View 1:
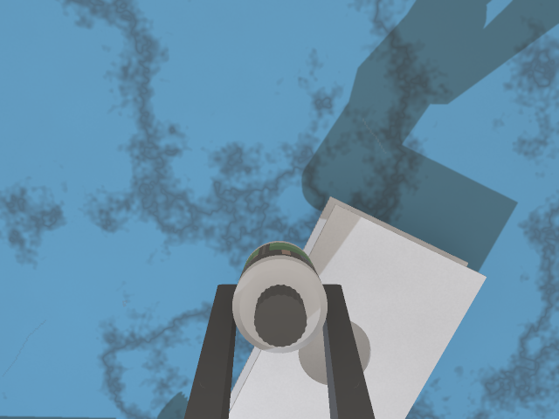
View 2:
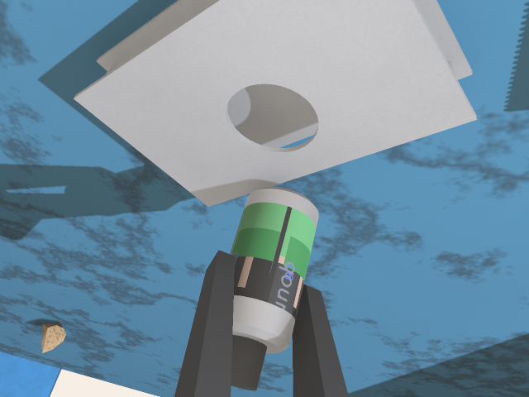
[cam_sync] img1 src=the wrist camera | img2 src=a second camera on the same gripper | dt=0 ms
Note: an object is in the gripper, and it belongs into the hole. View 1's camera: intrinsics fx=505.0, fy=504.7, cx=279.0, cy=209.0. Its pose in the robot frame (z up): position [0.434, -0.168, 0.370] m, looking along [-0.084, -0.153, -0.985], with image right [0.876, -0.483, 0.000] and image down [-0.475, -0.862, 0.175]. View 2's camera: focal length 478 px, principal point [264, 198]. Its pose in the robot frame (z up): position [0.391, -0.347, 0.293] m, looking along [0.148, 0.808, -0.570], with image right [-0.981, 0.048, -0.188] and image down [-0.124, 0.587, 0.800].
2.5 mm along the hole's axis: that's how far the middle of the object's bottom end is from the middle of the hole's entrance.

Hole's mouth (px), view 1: [334, 352]
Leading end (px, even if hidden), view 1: [278, 275]
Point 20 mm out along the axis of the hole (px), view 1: [341, 380]
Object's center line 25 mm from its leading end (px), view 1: [279, 290]
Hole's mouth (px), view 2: [271, 120]
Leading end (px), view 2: [284, 203]
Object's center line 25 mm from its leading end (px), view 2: [265, 271]
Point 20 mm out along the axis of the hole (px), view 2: [257, 175]
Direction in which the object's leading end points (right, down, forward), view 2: [0.25, -0.85, 0.47]
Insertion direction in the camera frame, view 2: [0.19, -0.80, 0.57]
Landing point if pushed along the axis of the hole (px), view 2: [285, 197]
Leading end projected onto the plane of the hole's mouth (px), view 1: [278, 273]
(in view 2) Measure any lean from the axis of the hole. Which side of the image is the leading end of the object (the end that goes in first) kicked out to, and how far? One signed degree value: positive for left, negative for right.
-3°
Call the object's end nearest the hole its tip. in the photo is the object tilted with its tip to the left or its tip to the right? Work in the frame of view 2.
right
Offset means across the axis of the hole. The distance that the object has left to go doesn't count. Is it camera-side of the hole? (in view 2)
No.
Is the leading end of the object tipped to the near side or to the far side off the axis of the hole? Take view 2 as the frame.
Near side
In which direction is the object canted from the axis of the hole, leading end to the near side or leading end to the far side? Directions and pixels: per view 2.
Near side
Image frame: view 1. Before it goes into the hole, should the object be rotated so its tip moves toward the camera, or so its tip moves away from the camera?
It should be rotated so its tip moves toward the camera.
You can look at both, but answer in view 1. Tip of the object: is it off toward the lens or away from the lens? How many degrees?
Away from the lens, 7°
